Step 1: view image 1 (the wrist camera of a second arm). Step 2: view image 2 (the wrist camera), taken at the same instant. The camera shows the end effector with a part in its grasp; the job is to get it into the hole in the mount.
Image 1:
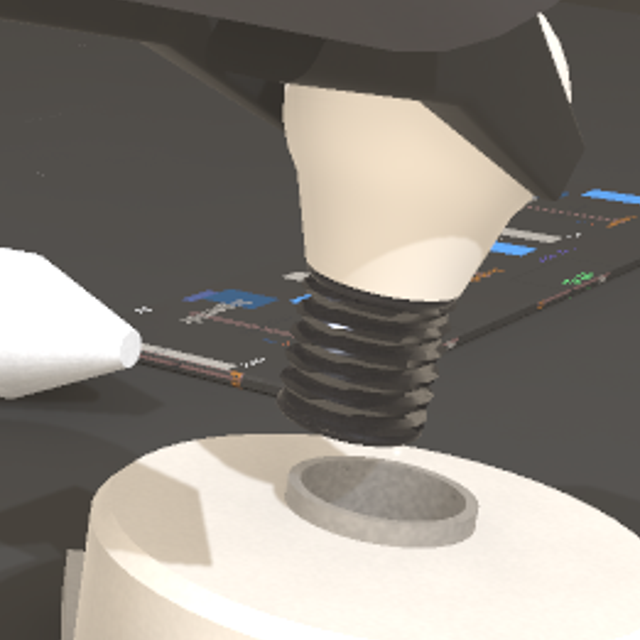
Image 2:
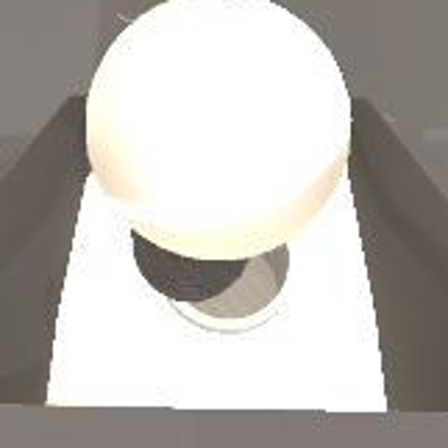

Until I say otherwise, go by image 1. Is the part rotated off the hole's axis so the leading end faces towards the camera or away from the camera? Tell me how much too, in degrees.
1 degree away
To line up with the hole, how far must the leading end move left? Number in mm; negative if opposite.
-5
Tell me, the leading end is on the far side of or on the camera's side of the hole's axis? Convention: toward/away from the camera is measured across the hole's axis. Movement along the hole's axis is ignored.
far side
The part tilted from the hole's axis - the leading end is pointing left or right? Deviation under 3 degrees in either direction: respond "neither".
left
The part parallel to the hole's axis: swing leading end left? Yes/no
no
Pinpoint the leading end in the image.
(347, 419)
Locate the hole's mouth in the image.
(383, 489)
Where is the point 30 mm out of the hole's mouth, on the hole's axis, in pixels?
(430, 224)
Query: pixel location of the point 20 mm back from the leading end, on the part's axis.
(390, 247)
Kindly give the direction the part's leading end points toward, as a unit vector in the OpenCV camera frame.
[-0.17, 0.91, 0.37]
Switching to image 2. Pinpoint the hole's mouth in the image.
(227, 255)
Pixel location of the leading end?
(189, 244)
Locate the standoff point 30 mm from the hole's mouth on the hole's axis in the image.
(240, 168)
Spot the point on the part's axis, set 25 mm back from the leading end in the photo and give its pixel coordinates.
(208, 164)
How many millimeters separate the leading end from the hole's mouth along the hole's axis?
6 mm
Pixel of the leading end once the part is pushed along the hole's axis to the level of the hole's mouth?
(188, 260)
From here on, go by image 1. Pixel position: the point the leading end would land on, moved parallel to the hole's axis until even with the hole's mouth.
(338, 473)
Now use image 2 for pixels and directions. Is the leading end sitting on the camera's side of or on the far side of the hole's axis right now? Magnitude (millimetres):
1 mm to the camera's side
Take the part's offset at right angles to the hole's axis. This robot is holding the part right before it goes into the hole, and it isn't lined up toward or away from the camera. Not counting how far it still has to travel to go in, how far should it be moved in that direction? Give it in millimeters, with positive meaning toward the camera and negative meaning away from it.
-1 mm
